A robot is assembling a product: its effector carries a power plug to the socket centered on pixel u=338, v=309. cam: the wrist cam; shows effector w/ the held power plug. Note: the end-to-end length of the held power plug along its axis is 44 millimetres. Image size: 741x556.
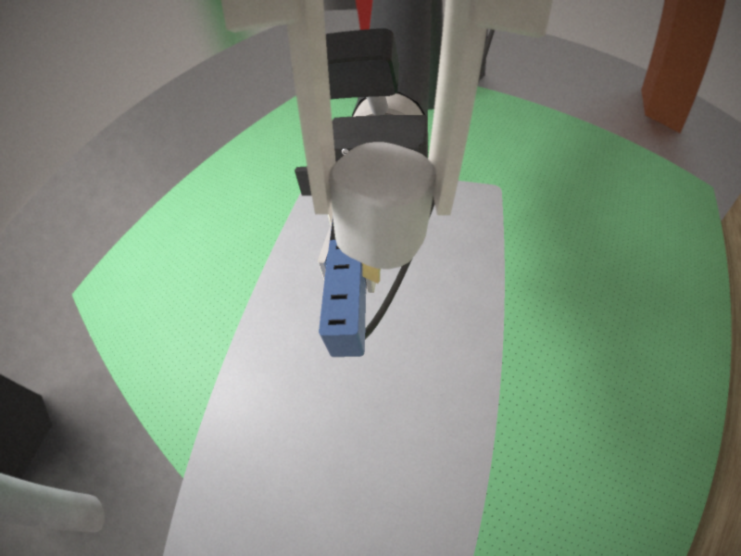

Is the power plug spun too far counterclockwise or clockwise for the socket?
Clockwise

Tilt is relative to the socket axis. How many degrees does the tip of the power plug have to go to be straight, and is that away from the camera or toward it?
3.8°, toward the camera

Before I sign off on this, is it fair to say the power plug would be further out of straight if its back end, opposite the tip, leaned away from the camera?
No

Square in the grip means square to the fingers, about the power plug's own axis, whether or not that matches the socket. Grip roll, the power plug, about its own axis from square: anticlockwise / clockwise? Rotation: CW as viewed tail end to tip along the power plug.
Clockwise
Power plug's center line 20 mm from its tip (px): (381, 229)
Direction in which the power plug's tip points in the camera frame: [0.00, 0.58, 0.81]
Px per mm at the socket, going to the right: 2.3
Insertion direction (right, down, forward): [0.11, 0.61, 0.78]
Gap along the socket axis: 22.7 mm
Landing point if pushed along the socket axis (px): (384, 301)
